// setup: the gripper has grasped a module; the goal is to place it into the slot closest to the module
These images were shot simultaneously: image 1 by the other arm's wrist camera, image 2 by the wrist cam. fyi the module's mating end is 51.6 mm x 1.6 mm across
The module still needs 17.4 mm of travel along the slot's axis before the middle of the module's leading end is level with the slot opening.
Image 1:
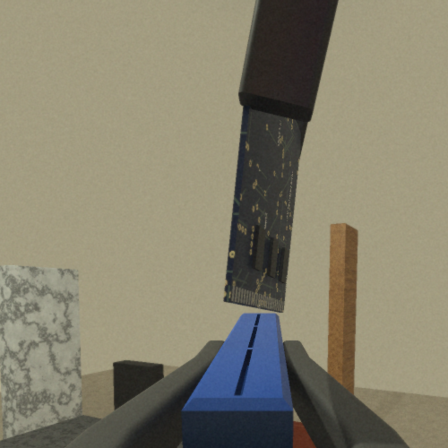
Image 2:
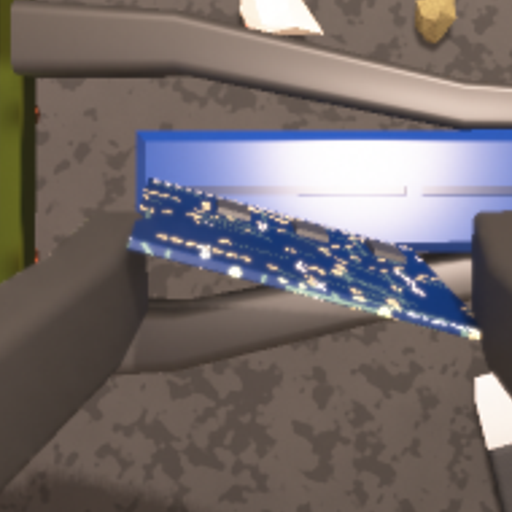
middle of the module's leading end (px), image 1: (259, 308)
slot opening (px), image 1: (245, 367)
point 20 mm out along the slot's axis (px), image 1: (244, 300)
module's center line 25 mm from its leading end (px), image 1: (268, 223)
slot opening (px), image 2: (279, 191)
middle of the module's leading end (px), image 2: (280, 217)
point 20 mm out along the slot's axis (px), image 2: (271, 195)
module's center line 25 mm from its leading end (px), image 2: (291, 241)
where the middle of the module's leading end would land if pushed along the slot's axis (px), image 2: (286, 212)
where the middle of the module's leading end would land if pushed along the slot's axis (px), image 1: (259, 366)

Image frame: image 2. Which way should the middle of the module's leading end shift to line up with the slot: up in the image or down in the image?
up

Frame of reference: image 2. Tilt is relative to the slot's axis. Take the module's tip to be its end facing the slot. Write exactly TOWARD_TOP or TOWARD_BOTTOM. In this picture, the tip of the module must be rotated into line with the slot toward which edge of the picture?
TOWARD_BOTTOM

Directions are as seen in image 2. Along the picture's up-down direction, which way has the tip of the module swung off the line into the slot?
Upward

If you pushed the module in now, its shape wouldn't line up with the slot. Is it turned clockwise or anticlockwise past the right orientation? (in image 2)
It's turned clockwise past it.

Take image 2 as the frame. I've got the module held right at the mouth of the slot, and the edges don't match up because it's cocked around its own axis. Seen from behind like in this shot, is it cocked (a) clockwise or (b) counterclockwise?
a

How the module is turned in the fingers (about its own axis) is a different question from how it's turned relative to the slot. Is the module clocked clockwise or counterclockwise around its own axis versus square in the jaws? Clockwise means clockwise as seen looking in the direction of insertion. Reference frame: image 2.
clockwise

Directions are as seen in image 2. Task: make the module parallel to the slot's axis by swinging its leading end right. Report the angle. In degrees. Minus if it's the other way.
8

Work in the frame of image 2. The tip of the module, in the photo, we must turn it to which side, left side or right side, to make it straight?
right
